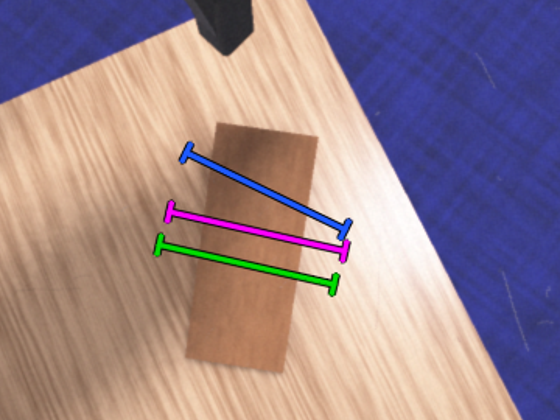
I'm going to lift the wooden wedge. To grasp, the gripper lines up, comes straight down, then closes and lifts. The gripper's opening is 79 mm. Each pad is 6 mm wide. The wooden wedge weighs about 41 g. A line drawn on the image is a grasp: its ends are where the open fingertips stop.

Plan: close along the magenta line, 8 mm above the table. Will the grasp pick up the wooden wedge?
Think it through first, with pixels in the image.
Open fingertips: (169, 211) and (344, 251)
Way in: clear.
The fingers overlap it by 11 mm from their tips.
Width at the pads: 43 mm
Once gripped, the pads press on it about 5° from head-on.
Weight: about 41 g
Center of mass: (255, 222), 4 mm horizontally from the middle of where it's gripped
The pads can hold that.
Answer: Yes.
